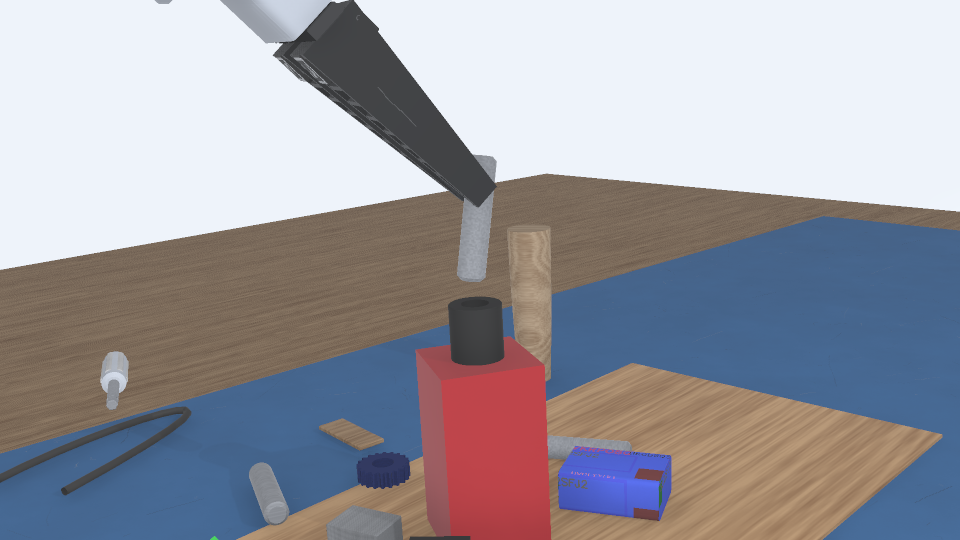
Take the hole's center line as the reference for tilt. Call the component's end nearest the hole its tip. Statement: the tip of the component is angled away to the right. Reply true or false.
false
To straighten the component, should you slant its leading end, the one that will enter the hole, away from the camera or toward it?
away
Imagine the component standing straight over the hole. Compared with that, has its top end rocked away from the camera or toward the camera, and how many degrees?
Away from the camera, 3.4 degrees.
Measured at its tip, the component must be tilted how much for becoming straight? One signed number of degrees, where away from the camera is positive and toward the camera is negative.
+3.4°
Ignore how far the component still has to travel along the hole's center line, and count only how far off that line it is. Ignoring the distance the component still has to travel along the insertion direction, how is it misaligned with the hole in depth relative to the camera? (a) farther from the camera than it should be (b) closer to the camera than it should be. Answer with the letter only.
b
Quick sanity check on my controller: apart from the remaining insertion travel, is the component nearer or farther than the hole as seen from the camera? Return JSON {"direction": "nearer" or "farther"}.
{"direction": "nearer"}
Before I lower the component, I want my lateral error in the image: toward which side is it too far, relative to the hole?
The left.
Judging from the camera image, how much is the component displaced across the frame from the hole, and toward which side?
1.4 mm toward the left
